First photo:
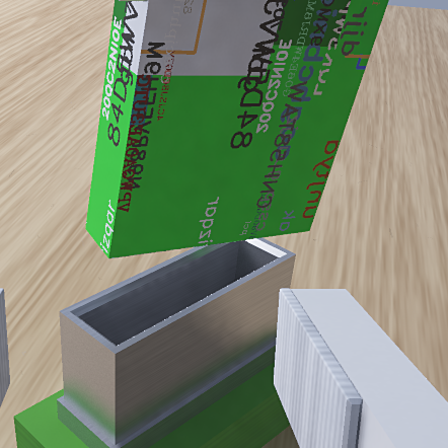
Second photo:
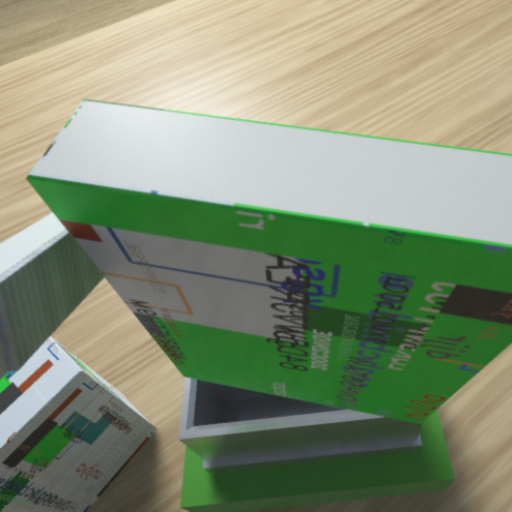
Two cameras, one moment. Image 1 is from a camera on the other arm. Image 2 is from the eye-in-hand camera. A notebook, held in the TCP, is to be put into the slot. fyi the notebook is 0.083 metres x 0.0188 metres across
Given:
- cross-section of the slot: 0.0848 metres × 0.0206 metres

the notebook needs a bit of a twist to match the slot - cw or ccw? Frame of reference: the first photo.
ccw
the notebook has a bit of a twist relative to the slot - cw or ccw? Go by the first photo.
cw
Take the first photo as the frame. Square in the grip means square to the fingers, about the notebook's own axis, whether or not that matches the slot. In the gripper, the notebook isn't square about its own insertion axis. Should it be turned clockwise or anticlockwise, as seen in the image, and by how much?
anticlockwise, 10.5°
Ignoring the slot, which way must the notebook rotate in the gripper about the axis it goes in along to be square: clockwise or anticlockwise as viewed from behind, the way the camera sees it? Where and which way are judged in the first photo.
anticlockwise
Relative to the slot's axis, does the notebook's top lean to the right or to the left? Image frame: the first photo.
Right
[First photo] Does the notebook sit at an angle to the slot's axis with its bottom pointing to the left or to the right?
Left
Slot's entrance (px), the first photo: [186, 280]
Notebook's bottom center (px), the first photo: [203, 231]
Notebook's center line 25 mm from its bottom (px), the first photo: [218, 166]
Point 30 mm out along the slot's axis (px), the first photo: [191, 208]
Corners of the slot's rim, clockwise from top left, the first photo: [77, 312], [240, 233], [279, 253], [116, 341]
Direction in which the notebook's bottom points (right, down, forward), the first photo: [-0.16, 0.82, 0.54]
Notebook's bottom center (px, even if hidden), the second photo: [303, 372]
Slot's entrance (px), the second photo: [298, 385]
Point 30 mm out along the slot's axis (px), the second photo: [289, 355]
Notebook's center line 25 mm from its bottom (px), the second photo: [303, 349]
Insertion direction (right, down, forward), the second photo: [0.10, 0.66, 0.74]
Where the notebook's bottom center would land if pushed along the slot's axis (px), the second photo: [309, 391]
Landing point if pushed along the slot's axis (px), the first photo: [199, 280]
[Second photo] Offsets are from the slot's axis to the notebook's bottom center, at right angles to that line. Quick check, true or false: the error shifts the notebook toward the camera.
True
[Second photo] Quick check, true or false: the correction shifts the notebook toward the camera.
False
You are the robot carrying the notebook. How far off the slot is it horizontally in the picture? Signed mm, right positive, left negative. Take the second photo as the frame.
+3 mm
